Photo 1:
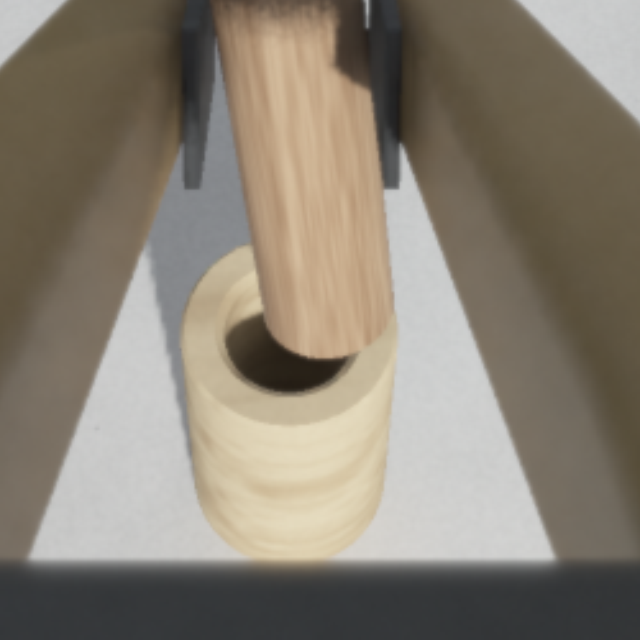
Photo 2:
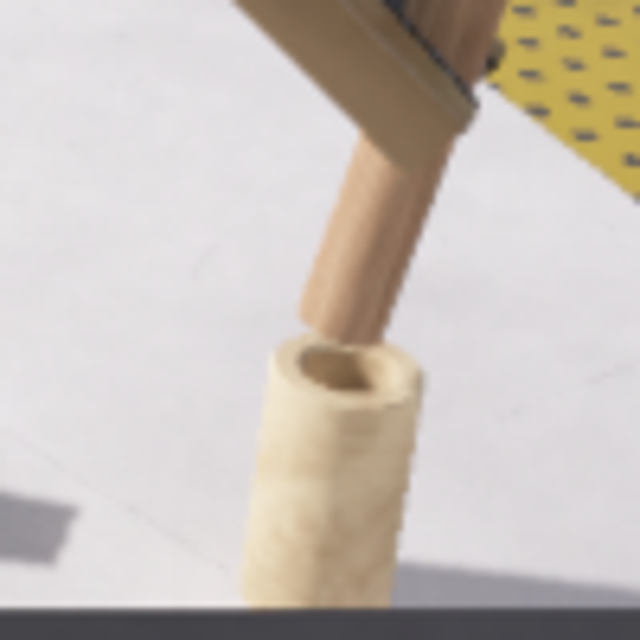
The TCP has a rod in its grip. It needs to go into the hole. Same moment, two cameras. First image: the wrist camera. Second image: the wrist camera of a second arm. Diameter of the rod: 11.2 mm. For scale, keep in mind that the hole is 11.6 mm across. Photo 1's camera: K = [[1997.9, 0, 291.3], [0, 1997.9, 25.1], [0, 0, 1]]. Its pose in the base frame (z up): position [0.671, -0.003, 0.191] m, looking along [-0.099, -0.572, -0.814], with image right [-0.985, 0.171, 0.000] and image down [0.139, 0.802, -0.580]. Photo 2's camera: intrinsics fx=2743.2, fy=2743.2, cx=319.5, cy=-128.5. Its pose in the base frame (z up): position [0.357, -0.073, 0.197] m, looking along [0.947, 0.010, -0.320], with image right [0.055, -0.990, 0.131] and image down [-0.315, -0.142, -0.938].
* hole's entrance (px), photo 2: [348, 367]
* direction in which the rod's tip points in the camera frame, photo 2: [-0.32, 0.91, 0.25]

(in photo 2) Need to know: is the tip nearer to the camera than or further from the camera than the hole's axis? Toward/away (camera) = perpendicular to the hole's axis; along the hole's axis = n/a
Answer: nearer

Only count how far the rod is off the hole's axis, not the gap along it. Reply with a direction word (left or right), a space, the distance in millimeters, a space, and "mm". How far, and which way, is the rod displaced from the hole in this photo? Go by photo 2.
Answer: left 2 mm

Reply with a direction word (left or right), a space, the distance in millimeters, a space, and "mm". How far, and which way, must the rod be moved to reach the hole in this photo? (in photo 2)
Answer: right 2 mm

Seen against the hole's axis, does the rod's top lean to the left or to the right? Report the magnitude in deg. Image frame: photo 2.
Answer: 11° right

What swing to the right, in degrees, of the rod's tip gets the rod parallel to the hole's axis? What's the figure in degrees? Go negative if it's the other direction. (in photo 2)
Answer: 11
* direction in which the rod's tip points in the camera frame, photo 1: [0.10, 0.71, 0.70]

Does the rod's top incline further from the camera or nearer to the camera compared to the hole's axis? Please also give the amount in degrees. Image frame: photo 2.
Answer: 4° further

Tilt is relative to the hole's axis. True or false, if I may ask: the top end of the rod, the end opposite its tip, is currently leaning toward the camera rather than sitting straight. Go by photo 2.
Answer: False
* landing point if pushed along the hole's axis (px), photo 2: [331, 377]
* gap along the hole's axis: 7 mm
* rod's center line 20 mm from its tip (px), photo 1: [307, 146]
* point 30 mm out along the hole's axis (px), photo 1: [288, 148]
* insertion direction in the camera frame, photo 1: [0.00, 0.58, 0.81]
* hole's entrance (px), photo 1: [289, 328]
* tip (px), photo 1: [328, 304]
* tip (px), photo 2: [339, 324]
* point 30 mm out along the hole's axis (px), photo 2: [382, 146]
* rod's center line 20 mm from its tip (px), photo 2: [393, 177]
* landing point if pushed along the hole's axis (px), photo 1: [327, 343]

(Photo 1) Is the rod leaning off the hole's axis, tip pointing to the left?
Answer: no

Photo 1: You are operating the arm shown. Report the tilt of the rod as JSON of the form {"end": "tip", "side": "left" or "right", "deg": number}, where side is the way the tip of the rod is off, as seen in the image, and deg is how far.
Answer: {"end": "tip", "side": "right", "deg": 6}
